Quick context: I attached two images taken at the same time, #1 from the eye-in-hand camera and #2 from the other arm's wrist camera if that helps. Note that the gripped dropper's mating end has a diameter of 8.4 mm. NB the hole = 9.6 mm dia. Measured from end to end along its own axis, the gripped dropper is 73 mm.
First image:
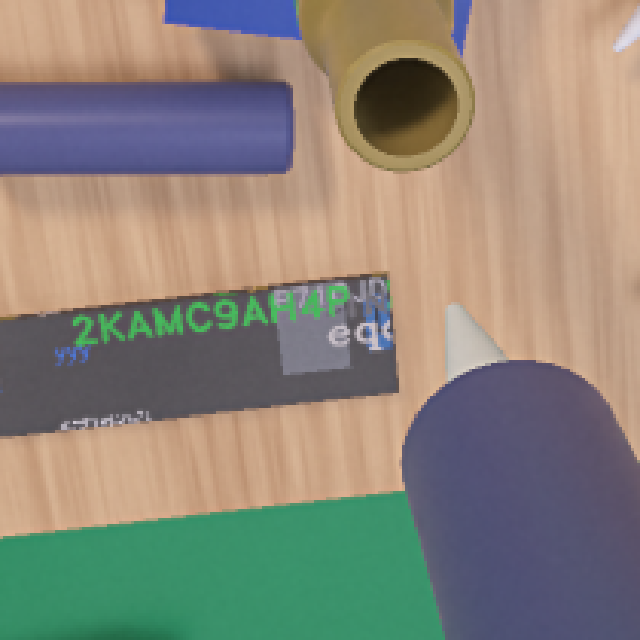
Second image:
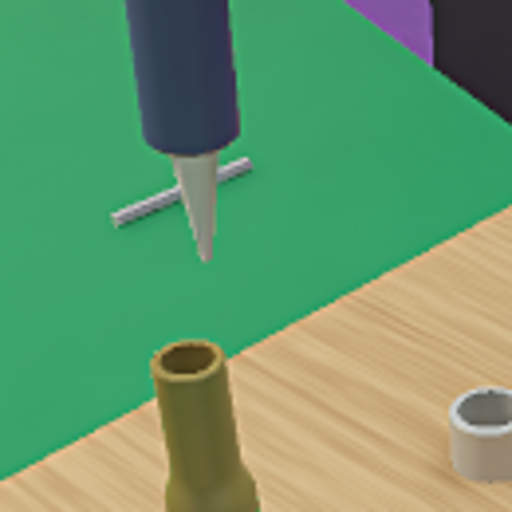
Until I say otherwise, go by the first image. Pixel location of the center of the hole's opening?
(405, 108)
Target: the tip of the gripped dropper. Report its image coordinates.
(454, 312)
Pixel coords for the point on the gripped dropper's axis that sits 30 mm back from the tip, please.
(535, 520)
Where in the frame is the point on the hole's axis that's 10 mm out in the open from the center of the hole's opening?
(418, 146)
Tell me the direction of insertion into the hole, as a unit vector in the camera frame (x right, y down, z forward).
[0.00, -0.41, 0.91]
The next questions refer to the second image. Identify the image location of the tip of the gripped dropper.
(206, 258)
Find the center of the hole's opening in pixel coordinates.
(187, 359)
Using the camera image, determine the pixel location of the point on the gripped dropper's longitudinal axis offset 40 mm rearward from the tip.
(179, 21)
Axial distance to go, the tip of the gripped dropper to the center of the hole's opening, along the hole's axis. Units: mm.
23.3 mm
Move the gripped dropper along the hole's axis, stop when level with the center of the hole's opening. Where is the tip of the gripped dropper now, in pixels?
(225, 378)
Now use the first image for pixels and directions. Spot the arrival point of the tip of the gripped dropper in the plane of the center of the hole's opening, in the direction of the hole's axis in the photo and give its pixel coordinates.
(421, 201)
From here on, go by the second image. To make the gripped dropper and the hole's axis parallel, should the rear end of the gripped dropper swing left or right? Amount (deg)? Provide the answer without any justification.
left, 2°
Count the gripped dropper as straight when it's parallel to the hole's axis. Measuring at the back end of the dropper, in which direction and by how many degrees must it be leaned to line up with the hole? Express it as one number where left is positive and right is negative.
+2°
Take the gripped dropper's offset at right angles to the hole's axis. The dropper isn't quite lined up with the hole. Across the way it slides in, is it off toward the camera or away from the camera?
toward
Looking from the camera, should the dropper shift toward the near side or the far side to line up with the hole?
Far side
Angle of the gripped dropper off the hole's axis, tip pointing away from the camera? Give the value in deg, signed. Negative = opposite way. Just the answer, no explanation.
-1
